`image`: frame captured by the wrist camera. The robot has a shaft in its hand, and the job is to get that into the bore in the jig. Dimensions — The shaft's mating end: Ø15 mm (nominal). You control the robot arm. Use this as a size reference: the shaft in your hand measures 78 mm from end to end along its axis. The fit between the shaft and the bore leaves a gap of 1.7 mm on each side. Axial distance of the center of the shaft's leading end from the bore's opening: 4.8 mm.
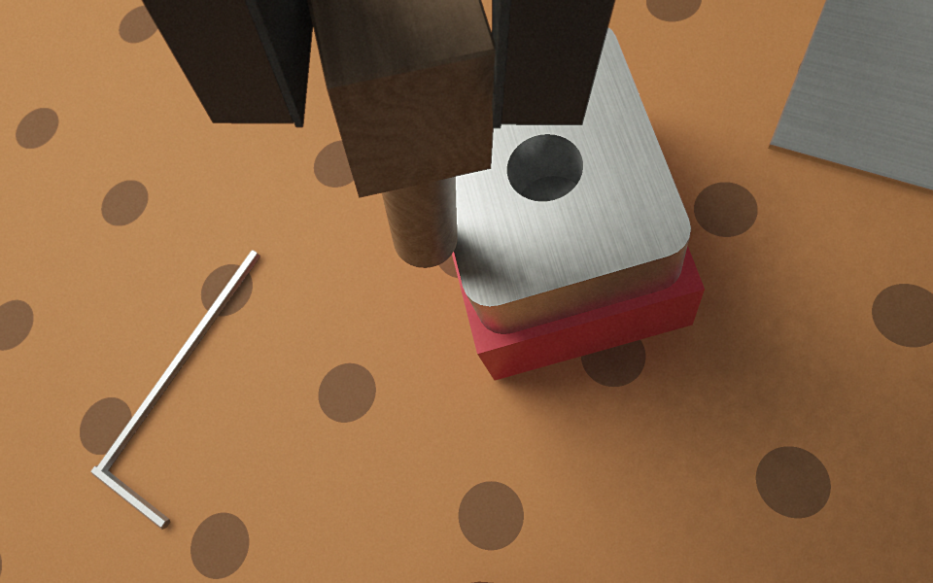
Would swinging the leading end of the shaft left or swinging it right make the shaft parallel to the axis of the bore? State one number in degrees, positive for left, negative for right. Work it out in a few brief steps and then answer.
Leading end at (425, 238)
50 mm back along its center line: (409, 116)
If it were straight, that would be at (356, 118)
The difference has a component of 50.9 px right
At about 5.87 px/mm, that's 50.9 / 5.87 = 8.7 mm
Its tail end leans asin(8.7 / 50) = 10° that way, so its leading end points left
Final answer: -10

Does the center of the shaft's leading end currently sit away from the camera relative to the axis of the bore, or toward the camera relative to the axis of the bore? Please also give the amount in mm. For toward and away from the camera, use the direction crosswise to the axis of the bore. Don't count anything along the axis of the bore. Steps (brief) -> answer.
Leading end at (425, 238), bore at (544, 167)
Gap along the axis ≈ 4.8 mm
Pushed straight in, it lands at (429, 246)
Its miss has a component of 36.1 px toward the camera
Scale that way ≈ 3.69 px/mm
Offset = 36.1 / 3.69 = 9.8 mm
Final answer: Toward, 9.8 mm

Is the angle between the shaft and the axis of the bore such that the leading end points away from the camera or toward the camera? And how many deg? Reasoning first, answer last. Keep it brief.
Leading end at (425, 238)
50 mm back along its center line: (409, 116)
If it were straight, that would be at (356, 118)
The difference has a component of 13.3 px toward the camera
At about 4.87 px/mm, that's 13.3 / 4.87 = 2.7 mm
Its tail end leans asin(2.7 / 50) = 3° that way, so its leading end points away from the camera
Final answer: Away, 3°

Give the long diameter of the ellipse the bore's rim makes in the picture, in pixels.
77 px

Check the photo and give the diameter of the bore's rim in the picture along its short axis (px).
66 px

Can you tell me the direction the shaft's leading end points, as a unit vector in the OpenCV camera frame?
[0.00, 0.34, 0.94]

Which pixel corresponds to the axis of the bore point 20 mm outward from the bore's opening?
(536, 121)

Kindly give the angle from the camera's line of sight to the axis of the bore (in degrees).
30°

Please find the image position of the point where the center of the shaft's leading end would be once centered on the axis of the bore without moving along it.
(542, 157)
